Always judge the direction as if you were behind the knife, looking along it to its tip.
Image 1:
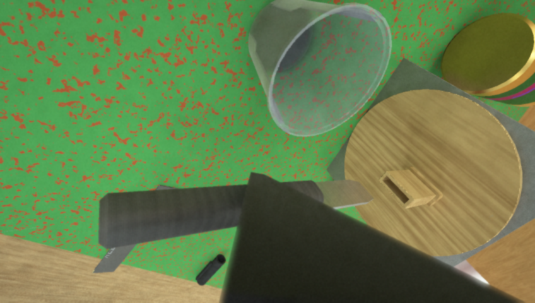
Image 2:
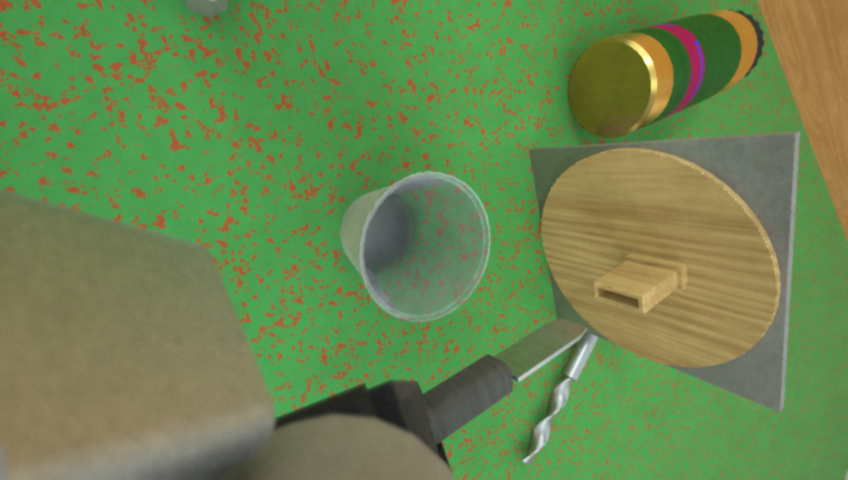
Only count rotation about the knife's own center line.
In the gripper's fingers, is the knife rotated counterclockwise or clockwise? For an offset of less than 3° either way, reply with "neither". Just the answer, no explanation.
Clockwise
